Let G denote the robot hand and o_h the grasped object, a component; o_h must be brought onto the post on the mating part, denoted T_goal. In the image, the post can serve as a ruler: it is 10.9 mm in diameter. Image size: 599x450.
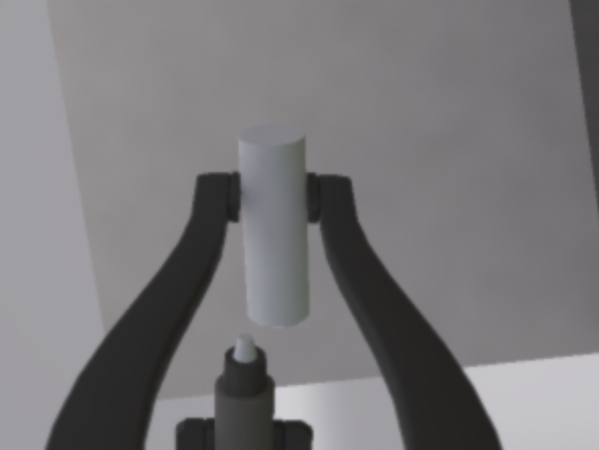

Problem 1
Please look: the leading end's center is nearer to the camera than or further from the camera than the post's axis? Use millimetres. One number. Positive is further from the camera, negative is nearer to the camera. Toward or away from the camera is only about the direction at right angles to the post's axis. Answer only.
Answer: -7
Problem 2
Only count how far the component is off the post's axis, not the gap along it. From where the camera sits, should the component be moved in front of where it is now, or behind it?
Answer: behind
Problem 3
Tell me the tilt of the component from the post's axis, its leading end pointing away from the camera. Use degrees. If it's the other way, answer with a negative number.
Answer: -0.1
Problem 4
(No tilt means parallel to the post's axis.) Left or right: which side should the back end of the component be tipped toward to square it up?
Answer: Right
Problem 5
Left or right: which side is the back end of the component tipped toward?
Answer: Left
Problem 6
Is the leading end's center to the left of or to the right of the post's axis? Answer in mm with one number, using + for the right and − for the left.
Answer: 7
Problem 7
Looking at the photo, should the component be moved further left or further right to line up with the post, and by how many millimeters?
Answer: Further left, 7 mm
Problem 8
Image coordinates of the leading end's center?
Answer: (279, 312)
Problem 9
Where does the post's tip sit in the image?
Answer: (245, 336)
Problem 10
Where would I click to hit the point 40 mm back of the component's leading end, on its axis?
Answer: (271, 139)
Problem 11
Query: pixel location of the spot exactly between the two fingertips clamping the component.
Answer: (273, 179)
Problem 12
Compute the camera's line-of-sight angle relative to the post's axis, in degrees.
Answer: 57.5°
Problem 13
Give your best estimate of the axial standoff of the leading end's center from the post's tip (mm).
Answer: 11 mm
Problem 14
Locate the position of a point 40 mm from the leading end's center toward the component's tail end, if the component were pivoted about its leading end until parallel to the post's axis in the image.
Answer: (284, 139)
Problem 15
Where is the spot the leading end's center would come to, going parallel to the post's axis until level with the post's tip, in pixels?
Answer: (277, 355)
